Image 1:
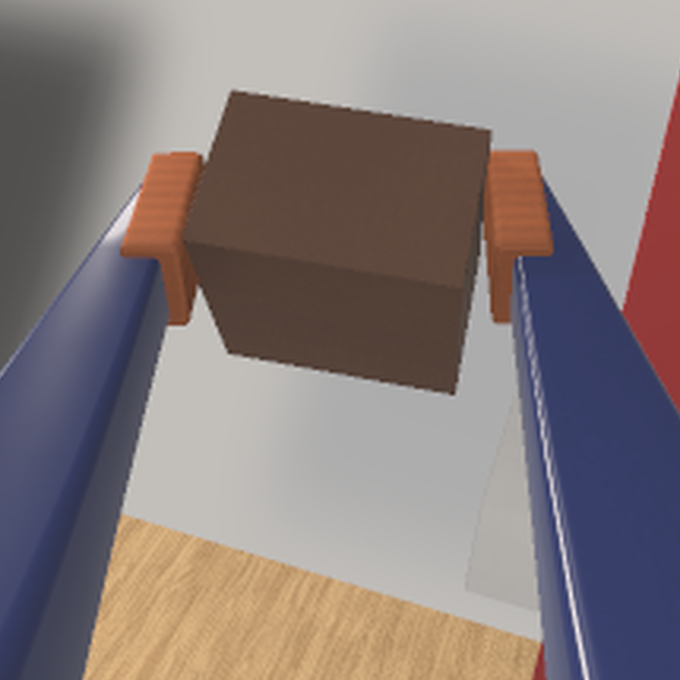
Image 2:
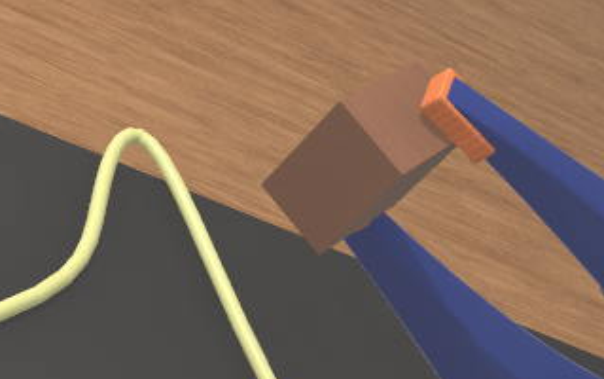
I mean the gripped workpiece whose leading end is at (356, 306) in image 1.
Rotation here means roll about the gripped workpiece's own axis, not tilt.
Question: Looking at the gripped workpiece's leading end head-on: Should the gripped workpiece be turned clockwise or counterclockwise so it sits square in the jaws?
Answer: clockwise
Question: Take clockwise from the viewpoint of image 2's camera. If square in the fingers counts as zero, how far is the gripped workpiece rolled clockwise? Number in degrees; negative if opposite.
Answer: -11.0
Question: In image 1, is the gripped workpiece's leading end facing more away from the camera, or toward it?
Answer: away
